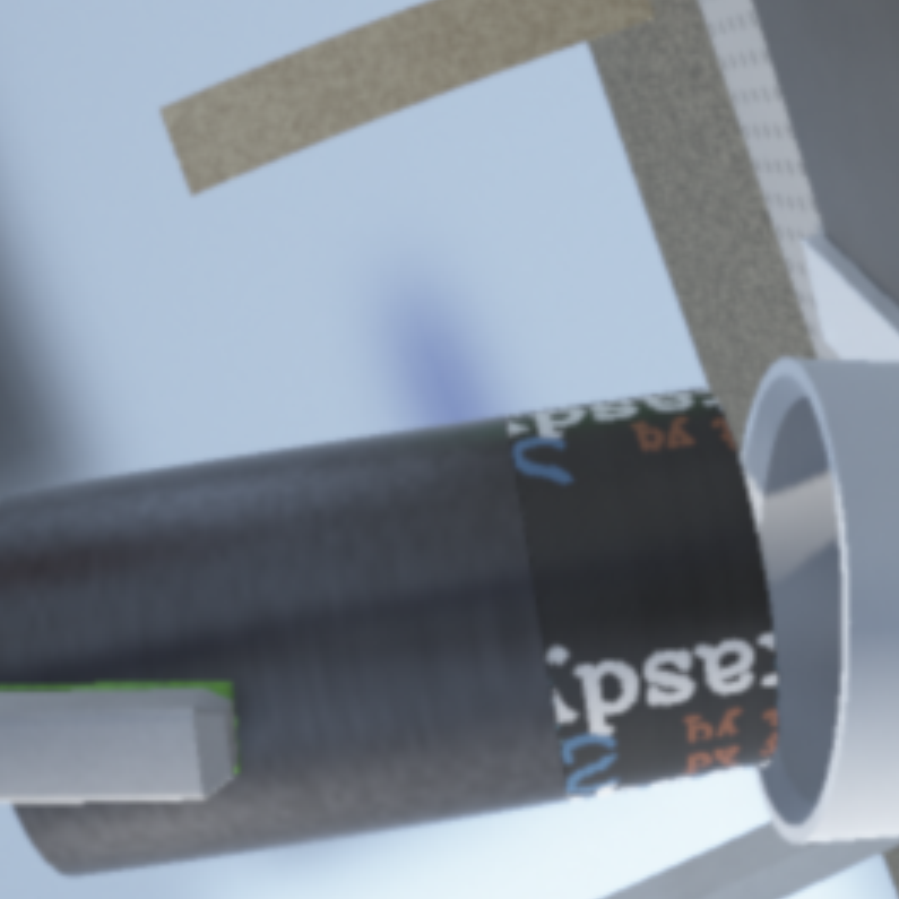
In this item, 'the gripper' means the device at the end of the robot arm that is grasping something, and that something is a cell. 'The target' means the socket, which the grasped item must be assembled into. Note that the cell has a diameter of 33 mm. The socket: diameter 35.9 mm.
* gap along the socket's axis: 4.6 mm
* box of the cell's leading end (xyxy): [692, 388, 782, 764]
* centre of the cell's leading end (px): (732,577)
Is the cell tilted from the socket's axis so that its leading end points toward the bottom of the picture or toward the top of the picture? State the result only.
up
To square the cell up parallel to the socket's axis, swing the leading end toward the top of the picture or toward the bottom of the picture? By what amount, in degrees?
down, 8°
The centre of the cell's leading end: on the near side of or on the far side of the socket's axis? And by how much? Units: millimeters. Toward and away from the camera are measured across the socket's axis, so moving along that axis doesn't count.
near side, 1.4 mm
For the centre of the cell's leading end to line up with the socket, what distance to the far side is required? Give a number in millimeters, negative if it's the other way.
1.4
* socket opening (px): (781,600)
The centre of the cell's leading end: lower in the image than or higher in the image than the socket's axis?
higher
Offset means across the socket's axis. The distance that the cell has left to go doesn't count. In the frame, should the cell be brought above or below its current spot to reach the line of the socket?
Below
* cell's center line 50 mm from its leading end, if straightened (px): (149,580)
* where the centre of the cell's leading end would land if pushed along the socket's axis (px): (784,576)
